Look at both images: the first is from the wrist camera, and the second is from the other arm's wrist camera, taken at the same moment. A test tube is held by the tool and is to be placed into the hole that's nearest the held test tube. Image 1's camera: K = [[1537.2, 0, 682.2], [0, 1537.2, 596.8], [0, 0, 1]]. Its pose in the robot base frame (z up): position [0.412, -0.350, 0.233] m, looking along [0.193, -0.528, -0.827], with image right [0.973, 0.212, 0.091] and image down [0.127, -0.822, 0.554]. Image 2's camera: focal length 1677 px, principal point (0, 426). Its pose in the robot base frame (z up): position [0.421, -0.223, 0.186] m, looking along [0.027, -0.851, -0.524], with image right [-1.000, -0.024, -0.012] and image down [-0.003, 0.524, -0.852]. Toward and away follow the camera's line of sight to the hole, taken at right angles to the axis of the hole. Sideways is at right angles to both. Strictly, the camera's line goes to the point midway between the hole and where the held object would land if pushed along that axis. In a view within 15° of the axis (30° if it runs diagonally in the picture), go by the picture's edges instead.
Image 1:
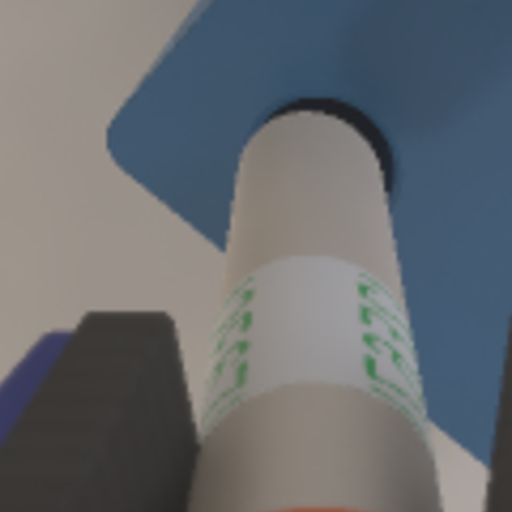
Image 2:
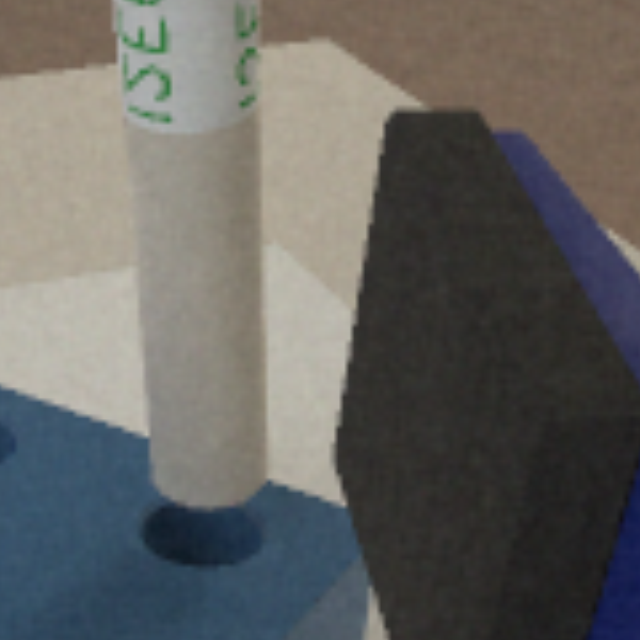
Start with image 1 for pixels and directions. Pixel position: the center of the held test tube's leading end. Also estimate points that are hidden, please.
(311, 181)
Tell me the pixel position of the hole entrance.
(323, 170)
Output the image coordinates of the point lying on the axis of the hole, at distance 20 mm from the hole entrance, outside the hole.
(303, 231)
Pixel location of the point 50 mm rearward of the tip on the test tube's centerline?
(314, 329)
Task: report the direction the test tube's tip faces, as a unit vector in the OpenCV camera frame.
[-0.21, -0.48, 0.85]
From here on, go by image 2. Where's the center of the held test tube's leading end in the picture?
(210, 475)
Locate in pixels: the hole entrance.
(201, 527)
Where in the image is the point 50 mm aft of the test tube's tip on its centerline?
(192, 142)
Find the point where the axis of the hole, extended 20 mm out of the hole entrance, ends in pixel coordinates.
(209, 402)
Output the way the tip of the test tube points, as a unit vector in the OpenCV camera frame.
[0.12, 0.79, 0.60]
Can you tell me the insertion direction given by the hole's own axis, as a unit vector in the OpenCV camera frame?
[0.01, 0.85, 0.52]
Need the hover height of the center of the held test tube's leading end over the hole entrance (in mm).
9.8 mm
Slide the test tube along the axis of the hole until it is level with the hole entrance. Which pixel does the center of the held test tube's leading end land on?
(206, 535)
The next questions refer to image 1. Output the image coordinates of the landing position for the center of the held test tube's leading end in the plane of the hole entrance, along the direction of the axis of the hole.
(320, 154)
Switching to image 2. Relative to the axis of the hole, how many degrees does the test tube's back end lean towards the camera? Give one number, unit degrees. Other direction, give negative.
7
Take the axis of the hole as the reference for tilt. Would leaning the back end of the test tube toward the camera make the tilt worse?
Yes
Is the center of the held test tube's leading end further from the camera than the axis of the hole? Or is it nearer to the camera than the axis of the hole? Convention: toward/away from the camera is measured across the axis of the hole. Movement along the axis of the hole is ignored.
nearer
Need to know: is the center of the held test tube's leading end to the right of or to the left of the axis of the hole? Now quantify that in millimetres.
right, 0.7 mm
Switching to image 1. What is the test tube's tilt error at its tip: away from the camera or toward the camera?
The tip is off by 7° away from the camera.
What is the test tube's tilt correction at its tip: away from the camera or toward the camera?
The tip needs 7° toward the camera.
